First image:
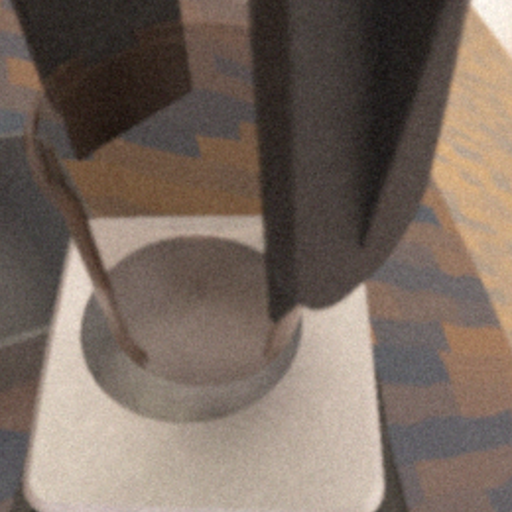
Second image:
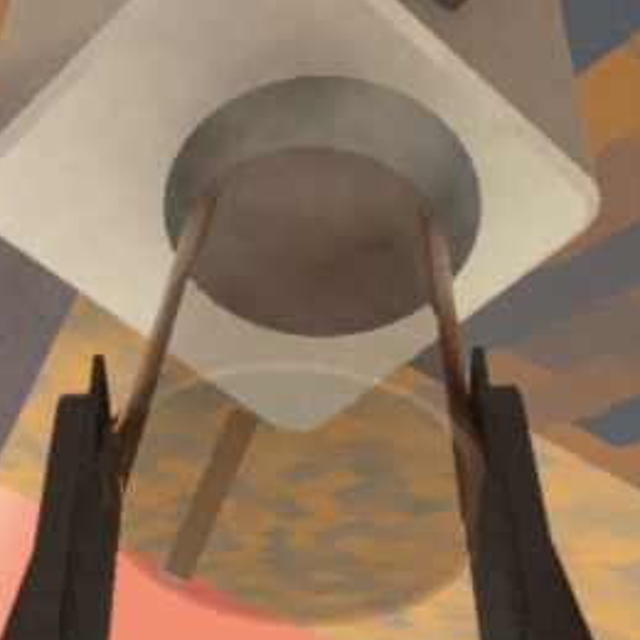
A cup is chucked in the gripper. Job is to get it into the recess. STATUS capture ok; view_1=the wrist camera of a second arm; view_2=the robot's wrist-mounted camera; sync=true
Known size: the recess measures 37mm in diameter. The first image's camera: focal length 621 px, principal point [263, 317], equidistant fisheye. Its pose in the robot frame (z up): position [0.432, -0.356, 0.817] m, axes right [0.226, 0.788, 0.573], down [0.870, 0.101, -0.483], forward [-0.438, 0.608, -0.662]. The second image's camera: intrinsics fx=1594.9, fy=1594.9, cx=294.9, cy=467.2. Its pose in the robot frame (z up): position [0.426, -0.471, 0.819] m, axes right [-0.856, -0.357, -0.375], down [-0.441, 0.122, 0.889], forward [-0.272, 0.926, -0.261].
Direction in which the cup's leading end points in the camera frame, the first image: [-0.07, 0.54, 0.84]
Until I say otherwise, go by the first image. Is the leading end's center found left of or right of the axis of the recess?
Right
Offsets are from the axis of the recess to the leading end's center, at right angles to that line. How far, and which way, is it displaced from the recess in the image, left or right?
2.7 mm right
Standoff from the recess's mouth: 4.1 mm
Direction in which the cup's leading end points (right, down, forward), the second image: [0.06, -0.74, 0.67]
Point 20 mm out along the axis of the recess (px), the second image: [322, 326]
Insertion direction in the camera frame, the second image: [0.01, -0.71, 0.71]
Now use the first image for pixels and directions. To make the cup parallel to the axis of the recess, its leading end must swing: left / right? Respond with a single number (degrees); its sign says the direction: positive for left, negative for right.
-4
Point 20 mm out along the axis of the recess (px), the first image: [175, 241]
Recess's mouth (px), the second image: [322, 215]
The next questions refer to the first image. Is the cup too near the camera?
No
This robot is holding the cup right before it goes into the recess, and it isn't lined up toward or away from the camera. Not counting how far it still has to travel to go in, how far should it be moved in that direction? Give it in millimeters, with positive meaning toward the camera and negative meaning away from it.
+0.6 mm
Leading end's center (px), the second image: [314, 254]
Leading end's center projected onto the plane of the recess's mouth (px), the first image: [204, 314]
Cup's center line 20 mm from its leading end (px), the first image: [201, 215]
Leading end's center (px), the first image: [202, 300]
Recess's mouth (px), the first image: [189, 320]
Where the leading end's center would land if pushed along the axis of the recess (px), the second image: [314, 233]
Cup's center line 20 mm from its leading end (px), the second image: [304, 376]
